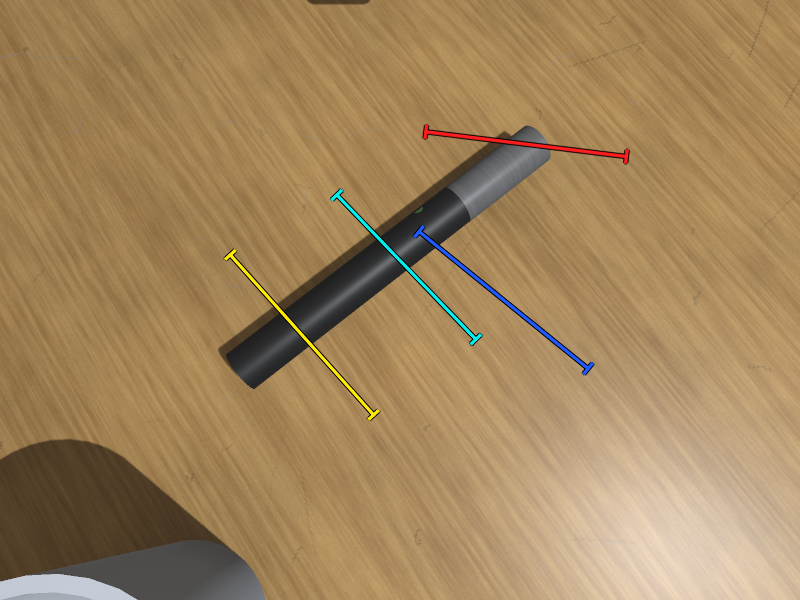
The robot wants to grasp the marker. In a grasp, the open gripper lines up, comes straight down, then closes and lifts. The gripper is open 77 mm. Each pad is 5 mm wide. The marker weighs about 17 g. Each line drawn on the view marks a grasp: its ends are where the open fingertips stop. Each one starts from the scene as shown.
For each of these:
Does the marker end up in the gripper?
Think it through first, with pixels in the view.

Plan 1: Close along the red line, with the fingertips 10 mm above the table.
Open fingertips: (425, 131) and (626, 156)
Way in: clear.
The fingers overlap it by 6 mm from their tips.
They meet a corner or a slope.
That's too steep for friction to hold.
Answer: No.

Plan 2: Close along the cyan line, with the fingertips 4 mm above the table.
Open fingertips: (336, 194) and (475, 339)
Way in: clear.
The fingers overlap it by 12 mm from their tips.
Width at the pads: 15 mm
Once gripped, the pads press on it head-on.
Weight: about 17 g
Center of mass: (395, 252), 0 mm horizontally from the middle of where it's gripped
The pads can hold that.
Answer: Yes.
